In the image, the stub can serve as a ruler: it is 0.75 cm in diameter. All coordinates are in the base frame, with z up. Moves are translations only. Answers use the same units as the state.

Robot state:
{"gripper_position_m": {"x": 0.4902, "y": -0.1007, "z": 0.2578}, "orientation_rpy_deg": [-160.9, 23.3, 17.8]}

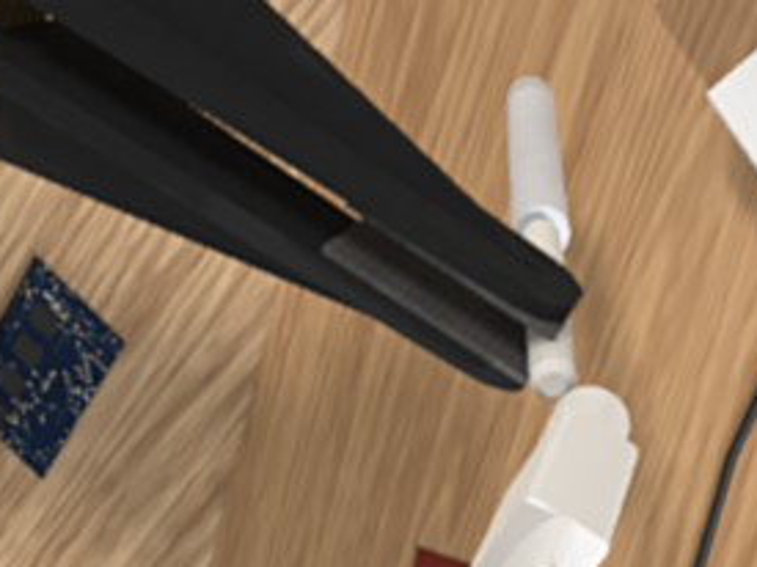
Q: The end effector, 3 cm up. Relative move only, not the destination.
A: {"x": 0.0000, "y": 0.0000, "z": 0.0300}
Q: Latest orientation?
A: [-160.9, 23.3, 17.8]
